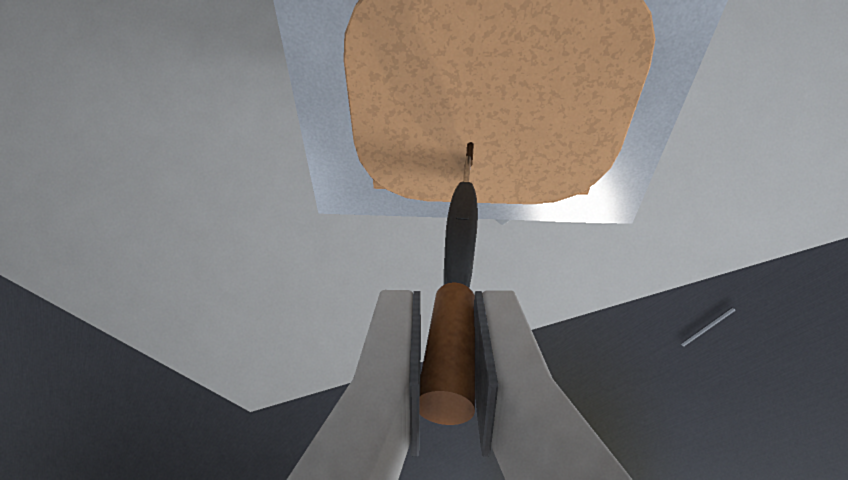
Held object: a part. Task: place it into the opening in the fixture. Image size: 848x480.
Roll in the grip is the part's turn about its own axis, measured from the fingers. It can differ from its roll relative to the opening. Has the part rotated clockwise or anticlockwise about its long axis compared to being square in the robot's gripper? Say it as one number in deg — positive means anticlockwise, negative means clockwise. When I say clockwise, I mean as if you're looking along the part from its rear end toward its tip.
0
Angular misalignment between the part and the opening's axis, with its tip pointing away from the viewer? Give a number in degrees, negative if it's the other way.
-1
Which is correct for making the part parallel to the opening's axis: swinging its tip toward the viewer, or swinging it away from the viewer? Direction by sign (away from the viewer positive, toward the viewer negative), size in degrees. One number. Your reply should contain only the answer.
1
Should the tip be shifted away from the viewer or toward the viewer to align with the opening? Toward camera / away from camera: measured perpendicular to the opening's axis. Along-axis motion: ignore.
Toward
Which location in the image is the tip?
(467, 166)
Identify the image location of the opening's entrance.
(469, 155)
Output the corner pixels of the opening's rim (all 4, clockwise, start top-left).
(467, 142), (474, 142), (472, 167), (465, 167)
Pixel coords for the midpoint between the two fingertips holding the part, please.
(446, 324)
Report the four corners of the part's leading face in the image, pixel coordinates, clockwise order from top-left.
(465, 155), (471, 155), (469, 178), (463, 177)
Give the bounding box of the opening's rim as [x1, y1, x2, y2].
[465, 142, 474, 167]
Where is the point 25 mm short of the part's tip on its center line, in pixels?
(461, 234)
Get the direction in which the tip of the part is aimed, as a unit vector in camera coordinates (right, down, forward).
[0.12, -0.70, 0.70]
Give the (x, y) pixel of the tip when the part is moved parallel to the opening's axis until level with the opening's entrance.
(467, 166)
